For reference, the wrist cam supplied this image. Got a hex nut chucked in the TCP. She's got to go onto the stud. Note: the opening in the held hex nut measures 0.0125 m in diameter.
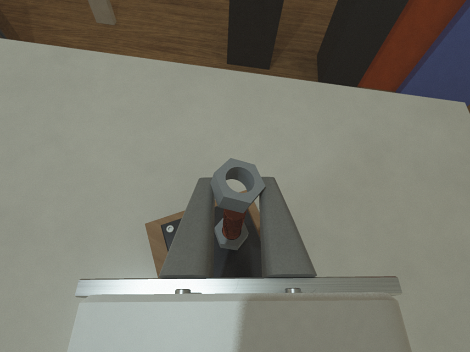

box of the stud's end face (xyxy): [224, 199, 246, 220]
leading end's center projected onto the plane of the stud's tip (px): (231, 210)
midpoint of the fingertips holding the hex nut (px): (236, 179)
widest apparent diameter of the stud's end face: 22 px
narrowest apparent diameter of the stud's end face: 20 px
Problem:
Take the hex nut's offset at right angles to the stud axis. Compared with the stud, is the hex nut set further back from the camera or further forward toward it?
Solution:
Further forward
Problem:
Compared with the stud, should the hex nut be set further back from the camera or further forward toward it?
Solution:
Further back
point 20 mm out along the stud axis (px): (238, 193)
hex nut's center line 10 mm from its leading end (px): (240, 179)
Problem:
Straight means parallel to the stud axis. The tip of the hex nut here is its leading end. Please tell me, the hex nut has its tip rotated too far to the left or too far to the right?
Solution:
Too far to the left.
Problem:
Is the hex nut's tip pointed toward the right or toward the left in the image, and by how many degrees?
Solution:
Toward the left, 11°
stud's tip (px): (235, 209)
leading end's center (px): (233, 191)
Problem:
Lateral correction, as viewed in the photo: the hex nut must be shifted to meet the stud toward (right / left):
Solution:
Right
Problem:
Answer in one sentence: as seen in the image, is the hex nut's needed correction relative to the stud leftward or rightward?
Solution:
Its needed correction is rightward.
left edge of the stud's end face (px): (224, 207)
